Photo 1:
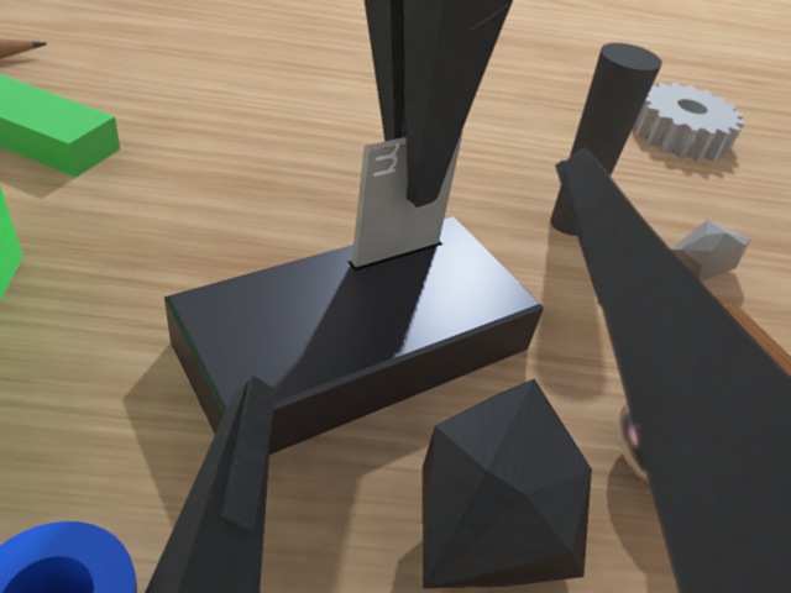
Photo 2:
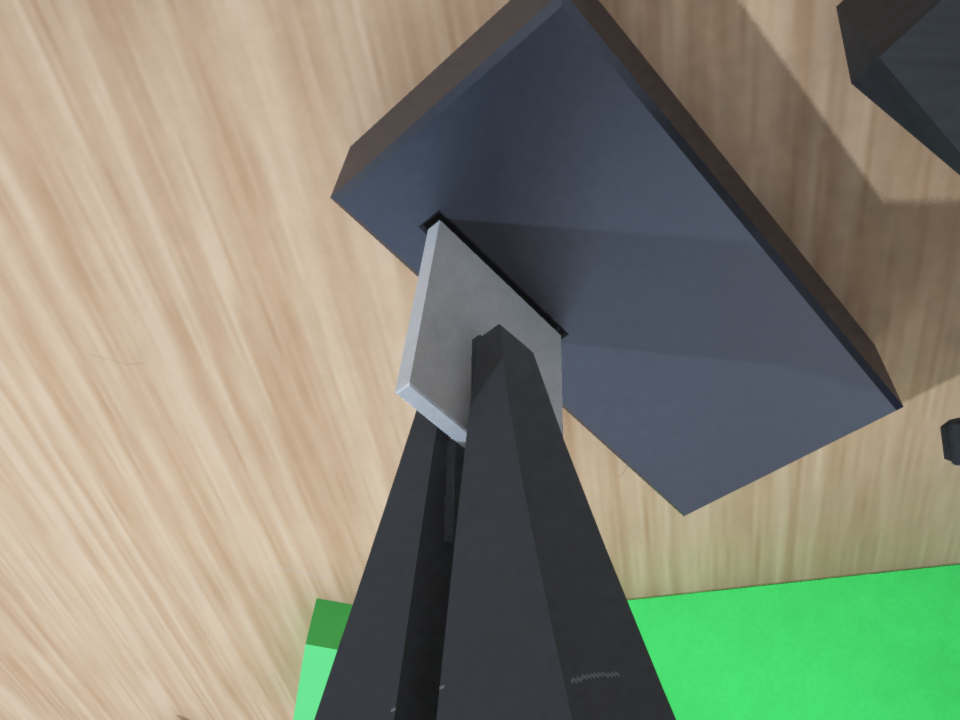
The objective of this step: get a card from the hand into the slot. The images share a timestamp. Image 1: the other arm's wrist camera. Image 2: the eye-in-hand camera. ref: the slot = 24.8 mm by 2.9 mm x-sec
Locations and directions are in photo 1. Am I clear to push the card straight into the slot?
Yes. It's lined up and straight, so slide it straight in.
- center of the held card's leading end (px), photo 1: (396, 252)
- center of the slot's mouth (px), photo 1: (396, 252)
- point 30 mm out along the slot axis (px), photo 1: (414, 146)
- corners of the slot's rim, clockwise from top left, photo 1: (349, 262), (435, 237), (441, 244), (355, 269)
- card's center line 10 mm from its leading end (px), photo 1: (401, 219)
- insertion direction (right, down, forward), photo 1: [-0.13, 0.72, 0.68]
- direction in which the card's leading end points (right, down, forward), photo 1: [-0.13, 0.72, 0.68]
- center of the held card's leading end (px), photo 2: (497, 283)
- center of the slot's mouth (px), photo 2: (496, 282)
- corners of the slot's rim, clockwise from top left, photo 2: (423, 227), (439, 213), (564, 333), (548, 344)
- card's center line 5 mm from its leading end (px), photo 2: (495, 305)
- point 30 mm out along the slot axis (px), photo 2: (484, 440)
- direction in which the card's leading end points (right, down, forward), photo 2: [0.06, -0.63, 0.78]
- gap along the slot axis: 0.1 mm
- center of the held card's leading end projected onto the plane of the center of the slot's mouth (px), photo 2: (497, 283)
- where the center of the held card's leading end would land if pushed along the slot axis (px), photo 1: (396, 252)
